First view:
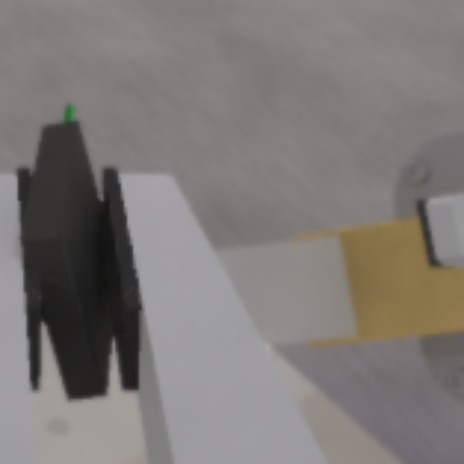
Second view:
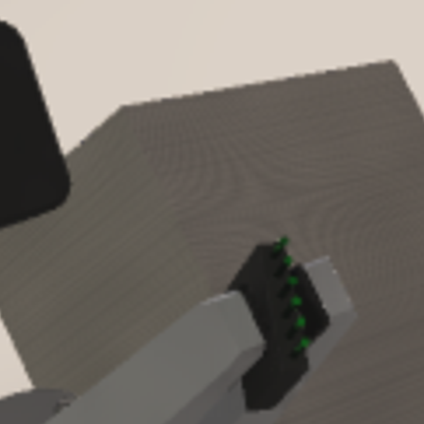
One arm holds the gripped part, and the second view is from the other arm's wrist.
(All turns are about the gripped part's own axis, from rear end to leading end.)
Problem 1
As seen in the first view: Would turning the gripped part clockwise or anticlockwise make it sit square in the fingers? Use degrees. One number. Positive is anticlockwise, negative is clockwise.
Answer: -15

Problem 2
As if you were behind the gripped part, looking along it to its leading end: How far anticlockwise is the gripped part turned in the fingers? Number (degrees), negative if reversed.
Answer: 15

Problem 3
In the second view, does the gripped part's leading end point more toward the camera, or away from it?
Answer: Toward

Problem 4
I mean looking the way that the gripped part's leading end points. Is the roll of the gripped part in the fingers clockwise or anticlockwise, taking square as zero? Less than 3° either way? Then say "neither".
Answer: Anticlockwise

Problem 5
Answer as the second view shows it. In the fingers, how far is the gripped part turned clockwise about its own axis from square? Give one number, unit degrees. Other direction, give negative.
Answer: 15
